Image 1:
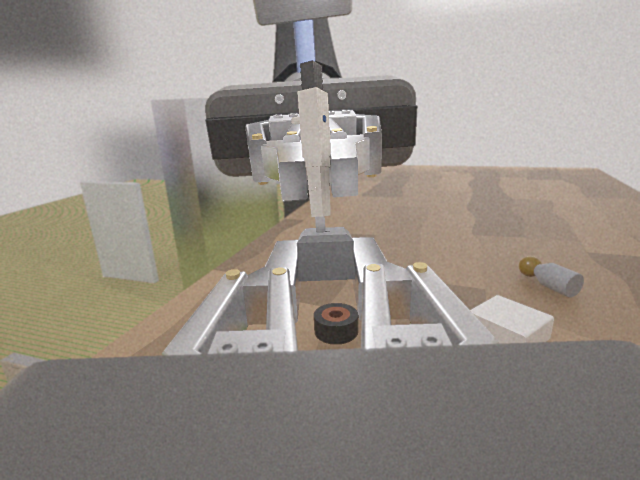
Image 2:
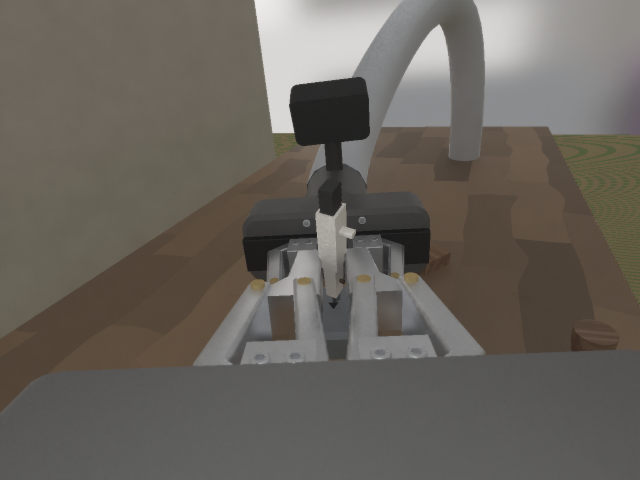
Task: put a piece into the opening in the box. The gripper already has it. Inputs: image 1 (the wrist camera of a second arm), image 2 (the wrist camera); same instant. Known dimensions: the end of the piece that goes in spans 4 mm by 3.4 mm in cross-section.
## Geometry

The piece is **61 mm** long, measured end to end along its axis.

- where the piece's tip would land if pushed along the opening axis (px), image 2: (335, 300)
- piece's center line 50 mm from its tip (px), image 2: (330, 211)
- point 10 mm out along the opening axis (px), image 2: (332, 288)
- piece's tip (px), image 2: (335, 299)
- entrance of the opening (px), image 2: (333, 304)
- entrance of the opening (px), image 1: (324, 231)
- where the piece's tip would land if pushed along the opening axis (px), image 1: (322, 232)
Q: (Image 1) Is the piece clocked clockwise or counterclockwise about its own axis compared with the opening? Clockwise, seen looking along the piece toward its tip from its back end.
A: clockwise
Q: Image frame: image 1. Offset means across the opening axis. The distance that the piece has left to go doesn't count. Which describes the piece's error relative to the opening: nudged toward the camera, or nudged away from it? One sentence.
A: It's nudged toward the camera.
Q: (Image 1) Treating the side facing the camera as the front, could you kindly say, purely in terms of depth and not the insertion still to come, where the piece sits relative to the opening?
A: In front of it
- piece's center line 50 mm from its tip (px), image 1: (312, 95)
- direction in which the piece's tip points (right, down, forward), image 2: [0.06, 0.73, 0.68]
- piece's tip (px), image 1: (322, 232)
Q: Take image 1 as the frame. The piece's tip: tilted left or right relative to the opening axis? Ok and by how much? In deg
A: right, 2 degrees
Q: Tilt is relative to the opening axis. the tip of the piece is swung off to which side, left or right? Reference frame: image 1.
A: right
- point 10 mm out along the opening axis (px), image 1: (323, 205)
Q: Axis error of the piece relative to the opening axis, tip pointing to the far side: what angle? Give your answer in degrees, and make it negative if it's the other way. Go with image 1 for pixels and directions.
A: -3
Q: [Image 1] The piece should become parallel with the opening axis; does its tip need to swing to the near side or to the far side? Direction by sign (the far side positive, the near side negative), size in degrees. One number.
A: +3
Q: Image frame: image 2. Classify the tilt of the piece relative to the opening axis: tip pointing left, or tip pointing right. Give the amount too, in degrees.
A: left, 1 degree
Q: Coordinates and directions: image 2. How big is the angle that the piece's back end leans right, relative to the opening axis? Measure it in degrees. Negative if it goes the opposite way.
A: +1
